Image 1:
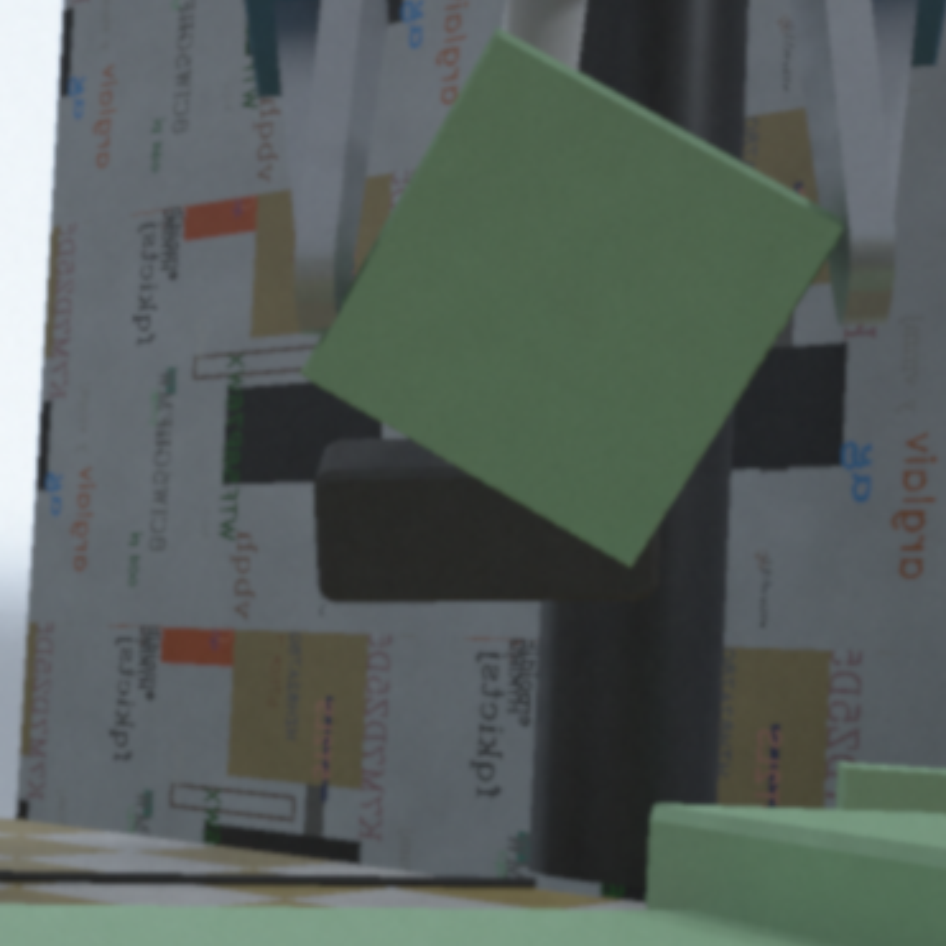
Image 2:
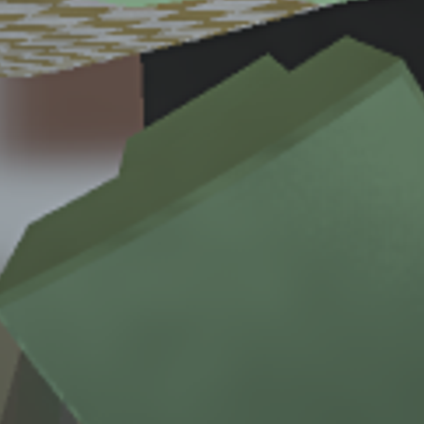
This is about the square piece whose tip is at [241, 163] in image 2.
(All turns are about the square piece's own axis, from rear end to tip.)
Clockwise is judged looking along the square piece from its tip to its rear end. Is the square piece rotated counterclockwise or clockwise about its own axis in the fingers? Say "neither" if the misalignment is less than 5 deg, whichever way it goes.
Clockwise

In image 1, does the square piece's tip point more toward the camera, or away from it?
Toward
